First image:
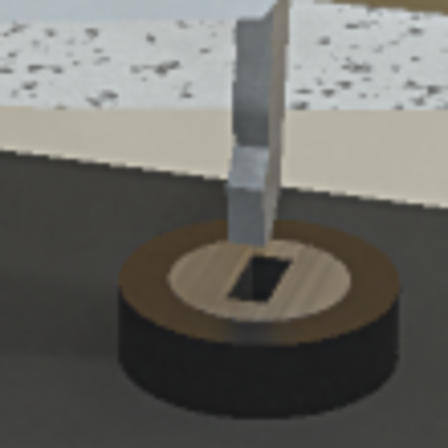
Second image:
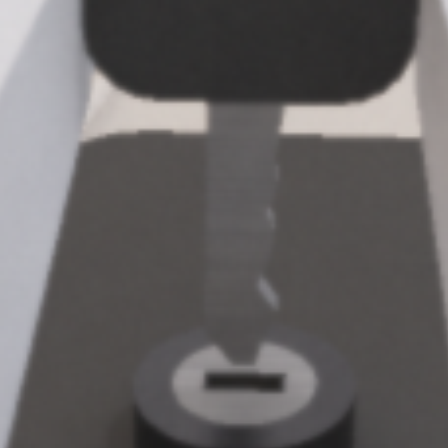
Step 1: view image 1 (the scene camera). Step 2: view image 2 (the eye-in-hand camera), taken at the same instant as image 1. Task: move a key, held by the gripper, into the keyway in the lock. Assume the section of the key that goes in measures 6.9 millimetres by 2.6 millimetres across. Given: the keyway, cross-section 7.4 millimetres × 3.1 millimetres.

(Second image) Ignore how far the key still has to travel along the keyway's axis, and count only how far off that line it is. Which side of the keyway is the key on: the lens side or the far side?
the lens side
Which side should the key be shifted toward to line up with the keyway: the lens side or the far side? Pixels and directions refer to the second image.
the far side
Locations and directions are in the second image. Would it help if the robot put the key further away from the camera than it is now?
Yes
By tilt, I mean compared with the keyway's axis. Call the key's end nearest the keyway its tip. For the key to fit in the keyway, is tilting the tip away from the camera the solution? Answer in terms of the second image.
Yes
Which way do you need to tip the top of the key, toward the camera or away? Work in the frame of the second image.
toward
